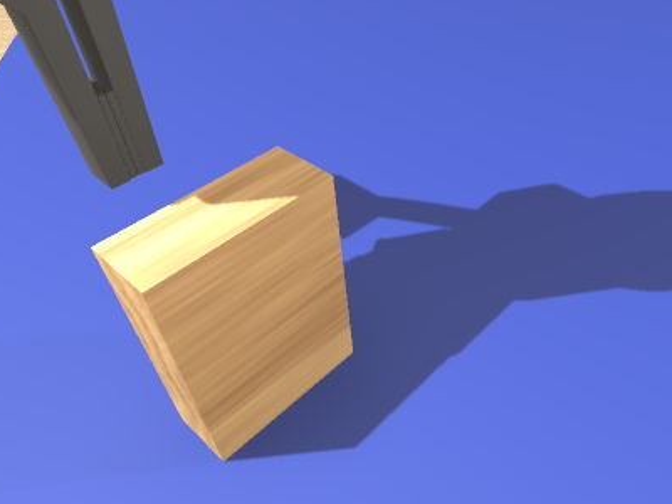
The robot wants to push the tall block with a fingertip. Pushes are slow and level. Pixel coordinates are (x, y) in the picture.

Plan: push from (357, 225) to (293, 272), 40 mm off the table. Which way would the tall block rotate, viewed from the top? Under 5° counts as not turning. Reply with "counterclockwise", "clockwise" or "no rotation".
no rotation
